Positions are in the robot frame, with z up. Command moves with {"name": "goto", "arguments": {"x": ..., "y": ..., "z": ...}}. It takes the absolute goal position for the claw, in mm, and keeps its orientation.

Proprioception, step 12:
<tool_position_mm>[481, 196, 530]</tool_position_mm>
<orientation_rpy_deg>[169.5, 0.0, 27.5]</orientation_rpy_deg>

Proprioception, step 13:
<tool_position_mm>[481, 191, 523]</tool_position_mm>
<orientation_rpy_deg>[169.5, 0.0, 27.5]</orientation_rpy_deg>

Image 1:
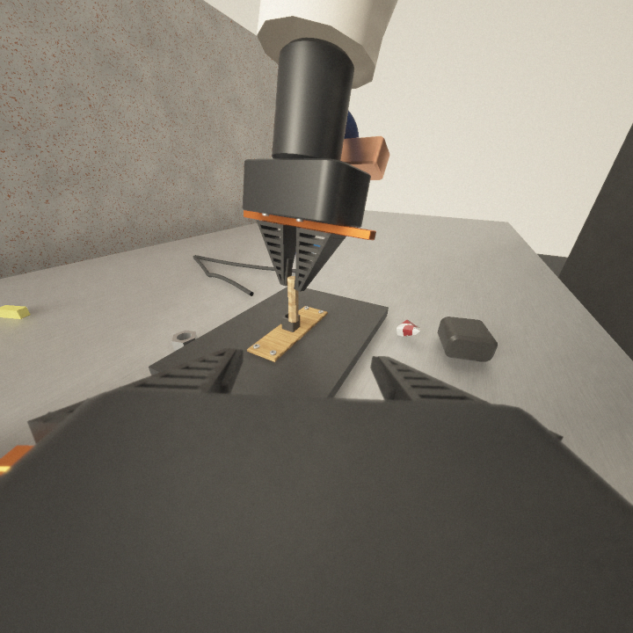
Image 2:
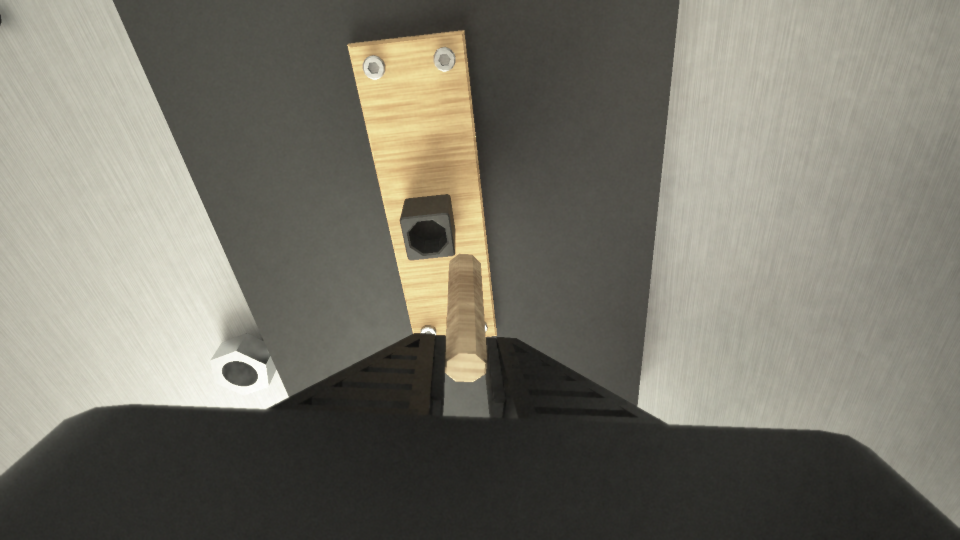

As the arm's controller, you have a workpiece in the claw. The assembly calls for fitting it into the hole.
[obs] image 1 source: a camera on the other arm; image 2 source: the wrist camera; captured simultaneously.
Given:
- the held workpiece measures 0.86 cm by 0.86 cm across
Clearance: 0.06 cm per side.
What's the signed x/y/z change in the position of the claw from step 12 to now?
[0, -5, -7]

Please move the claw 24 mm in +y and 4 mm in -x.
{"name": "goto", "arguments": {"x": 477, "y": 215, "z": 523}}
